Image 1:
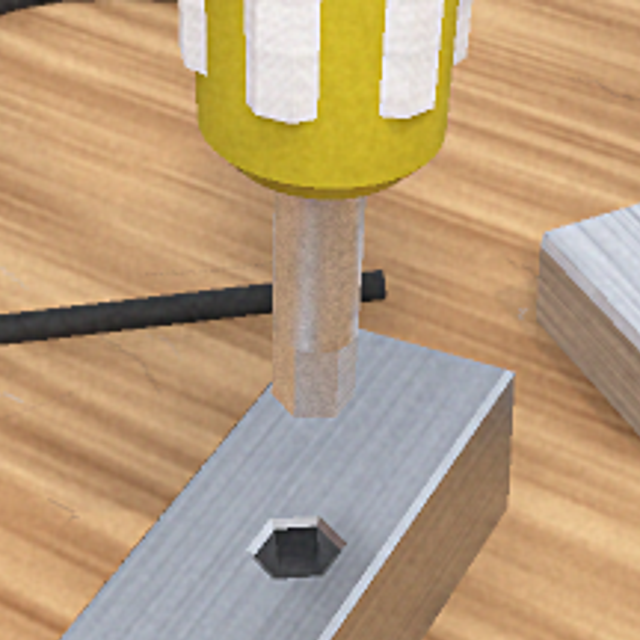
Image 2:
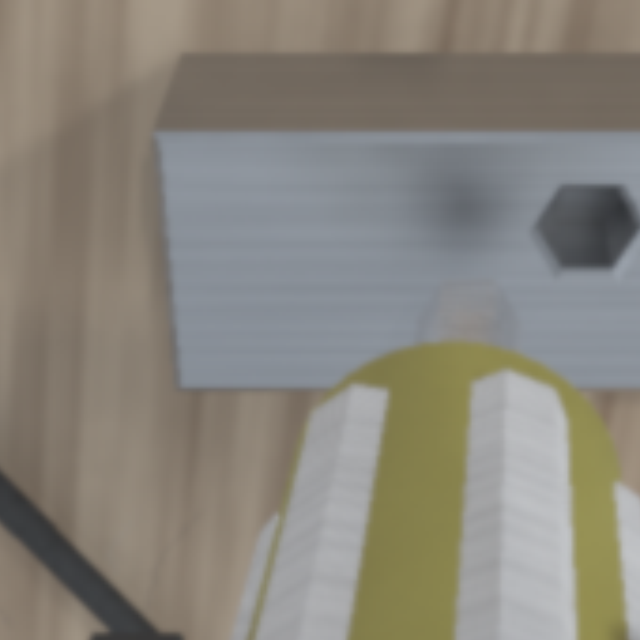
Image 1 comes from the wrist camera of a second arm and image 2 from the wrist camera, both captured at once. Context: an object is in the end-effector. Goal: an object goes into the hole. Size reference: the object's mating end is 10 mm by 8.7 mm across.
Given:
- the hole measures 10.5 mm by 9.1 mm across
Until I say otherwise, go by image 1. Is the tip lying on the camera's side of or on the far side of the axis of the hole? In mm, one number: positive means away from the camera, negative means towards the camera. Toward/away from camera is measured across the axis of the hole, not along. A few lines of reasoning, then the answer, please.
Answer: Image 1: tip at (313, 398), hole at (296, 547)
Image 2: tip at (469, 318), hole at (590, 233)
Let g be the gap along the axis, d the offset away from image 1's camera, and s the offset to the right in image 1
s ≈ 3.4 mm
In image 1 it looks 17.4 mm out along the axis: 0.74 g + 0.67 d - 0.01 s = 17.4
In image 2 it looks -12.9 mm across the axis (right is positive): -0.95 d - 0.31 s = -12.9
Solving: g = 12.3 mm, d = 12.5 mm
So: 12.5
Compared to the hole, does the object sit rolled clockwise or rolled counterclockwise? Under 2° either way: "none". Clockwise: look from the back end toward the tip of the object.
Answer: none
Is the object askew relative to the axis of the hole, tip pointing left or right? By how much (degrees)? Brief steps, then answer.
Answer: Tip at (313, 398)
30 mm back along its center line: (320, 162)
If it were straight, that would be at (296, 164)
The difference has a component of 24.8 px right
At about 9.42 px/mm, that's 24.8 / 9.42 = 2.6 mm
Its back end leans asin(2.6 / 30) = 5° that way, so its tip points left
So: Left, 5°
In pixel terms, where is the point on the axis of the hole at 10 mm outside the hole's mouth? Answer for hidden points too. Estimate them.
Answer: (290, 483)
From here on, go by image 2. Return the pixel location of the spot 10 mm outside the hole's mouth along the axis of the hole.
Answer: (598, 276)
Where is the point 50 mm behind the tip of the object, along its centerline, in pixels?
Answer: (447, 598)
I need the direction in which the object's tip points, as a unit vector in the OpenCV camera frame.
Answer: [0.05, -0.46, 0.89]
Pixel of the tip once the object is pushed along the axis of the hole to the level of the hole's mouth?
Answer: (466, 263)
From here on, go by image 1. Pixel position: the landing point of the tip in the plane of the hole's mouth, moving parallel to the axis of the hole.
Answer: (318, 478)
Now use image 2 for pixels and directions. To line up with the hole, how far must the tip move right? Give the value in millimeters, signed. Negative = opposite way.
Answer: 12.8
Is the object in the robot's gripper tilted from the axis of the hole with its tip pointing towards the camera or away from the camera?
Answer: Away
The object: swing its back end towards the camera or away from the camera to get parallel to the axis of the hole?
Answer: Away
